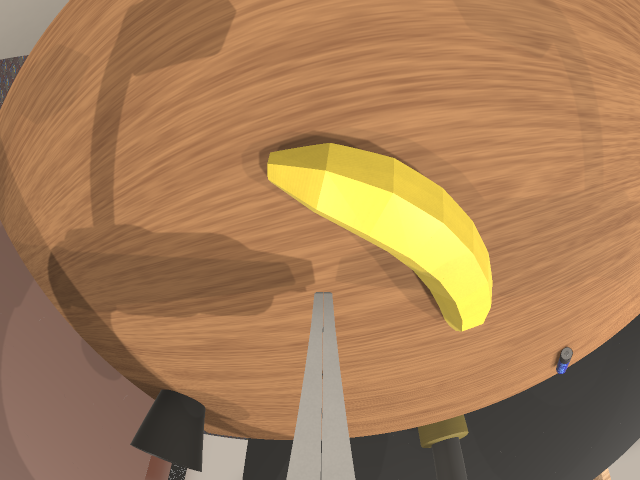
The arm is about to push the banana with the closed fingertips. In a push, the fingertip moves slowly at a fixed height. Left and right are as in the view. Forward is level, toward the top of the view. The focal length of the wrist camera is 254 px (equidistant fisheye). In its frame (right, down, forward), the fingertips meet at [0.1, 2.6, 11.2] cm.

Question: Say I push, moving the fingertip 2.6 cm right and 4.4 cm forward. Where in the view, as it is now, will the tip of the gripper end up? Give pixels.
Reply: [395, 208]

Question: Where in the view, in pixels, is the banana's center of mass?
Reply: [431, 253]

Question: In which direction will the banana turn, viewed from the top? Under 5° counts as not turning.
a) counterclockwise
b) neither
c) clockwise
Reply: c
